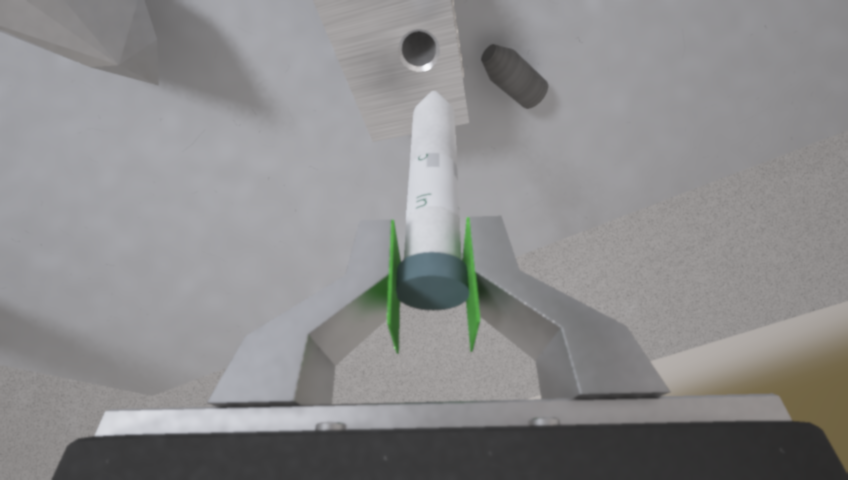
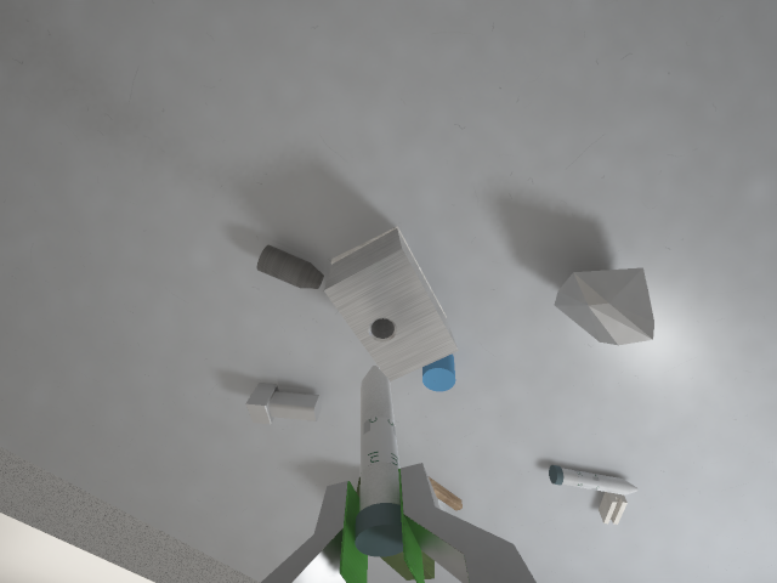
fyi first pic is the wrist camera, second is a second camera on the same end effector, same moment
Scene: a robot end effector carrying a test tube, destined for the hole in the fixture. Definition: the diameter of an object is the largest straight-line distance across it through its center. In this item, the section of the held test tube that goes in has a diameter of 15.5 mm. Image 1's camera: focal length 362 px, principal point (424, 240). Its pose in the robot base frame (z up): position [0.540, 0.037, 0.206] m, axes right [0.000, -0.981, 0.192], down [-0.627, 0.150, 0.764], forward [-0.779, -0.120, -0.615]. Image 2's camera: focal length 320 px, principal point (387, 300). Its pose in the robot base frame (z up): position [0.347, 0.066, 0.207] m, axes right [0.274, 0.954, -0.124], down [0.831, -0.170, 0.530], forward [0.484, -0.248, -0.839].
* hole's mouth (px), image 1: (419, 51)
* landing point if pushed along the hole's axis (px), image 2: (374, 332)
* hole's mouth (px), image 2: (382, 330)

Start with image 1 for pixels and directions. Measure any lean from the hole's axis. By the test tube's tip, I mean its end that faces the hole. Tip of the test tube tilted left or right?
Right

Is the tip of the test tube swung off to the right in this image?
Yes.
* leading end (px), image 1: (434, 95)
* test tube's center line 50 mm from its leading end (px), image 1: (433, 186)
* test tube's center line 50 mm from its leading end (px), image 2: (378, 442)

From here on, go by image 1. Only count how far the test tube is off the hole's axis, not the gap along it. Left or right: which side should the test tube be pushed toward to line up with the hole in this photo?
left

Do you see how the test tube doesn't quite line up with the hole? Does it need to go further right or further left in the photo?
It needs to go further left.
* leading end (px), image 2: (374, 368)
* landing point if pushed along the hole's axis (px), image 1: (431, 49)

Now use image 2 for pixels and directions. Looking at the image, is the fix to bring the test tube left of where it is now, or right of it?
The fix is to bring it right.

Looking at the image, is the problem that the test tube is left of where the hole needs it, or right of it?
It's left of it.
